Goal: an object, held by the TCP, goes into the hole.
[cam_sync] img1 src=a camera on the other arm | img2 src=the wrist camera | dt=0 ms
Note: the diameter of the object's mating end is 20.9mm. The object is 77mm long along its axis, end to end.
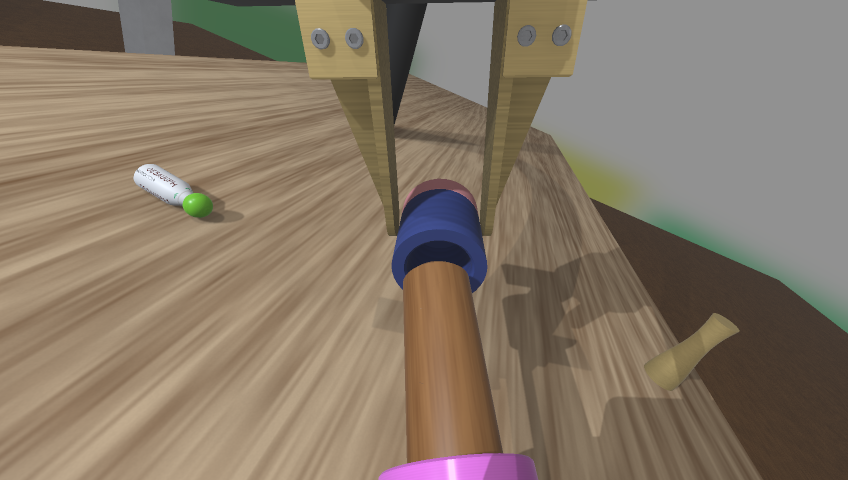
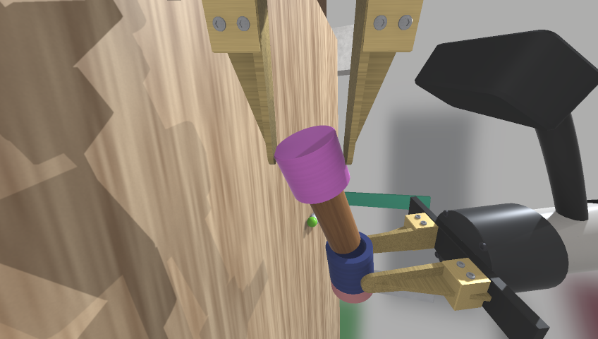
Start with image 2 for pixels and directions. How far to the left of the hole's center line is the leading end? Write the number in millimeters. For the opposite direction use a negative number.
1.9
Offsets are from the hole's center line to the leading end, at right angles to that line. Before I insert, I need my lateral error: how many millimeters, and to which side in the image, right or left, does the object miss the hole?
1.9 mm, left
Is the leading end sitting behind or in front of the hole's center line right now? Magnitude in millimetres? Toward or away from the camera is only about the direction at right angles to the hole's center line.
behind, 0.9 mm
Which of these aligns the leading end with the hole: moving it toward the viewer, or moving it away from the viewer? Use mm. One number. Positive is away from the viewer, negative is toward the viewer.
-0.9
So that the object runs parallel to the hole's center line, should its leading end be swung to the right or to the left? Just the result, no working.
left
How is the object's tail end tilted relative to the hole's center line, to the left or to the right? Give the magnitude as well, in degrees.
left, 11°
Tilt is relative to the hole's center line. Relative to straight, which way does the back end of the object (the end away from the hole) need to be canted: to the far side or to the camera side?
Far side
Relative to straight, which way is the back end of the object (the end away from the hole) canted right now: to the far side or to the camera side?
Camera side
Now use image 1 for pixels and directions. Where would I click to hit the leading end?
(435, 277)
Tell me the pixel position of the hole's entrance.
(439, 269)
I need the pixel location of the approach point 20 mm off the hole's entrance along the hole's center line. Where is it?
(438, 317)
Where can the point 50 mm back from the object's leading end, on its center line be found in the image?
(455, 467)
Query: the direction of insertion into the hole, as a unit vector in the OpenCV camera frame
[0.03, -0.58, 0.81]
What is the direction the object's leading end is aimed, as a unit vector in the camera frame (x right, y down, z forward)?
[-0.08, -0.74, 0.67]
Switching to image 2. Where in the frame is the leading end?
(345, 242)
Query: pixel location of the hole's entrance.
(348, 245)
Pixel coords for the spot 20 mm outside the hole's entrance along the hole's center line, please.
(346, 220)
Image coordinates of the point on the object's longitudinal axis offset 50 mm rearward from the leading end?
(321, 184)
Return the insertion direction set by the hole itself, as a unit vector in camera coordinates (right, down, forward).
[0.16, 0.90, 0.42]
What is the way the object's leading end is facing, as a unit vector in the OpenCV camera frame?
[0.36, 0.79, 0.50]
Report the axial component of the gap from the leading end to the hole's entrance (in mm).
2.1 mm
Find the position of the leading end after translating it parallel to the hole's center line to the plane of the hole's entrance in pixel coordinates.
(345, 244)
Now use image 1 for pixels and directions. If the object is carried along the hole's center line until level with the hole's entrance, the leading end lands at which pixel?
(435, 273)
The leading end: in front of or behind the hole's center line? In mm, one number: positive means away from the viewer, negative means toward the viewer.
1.7
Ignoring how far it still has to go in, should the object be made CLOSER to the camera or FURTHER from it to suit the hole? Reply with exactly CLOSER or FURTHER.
CLOSER
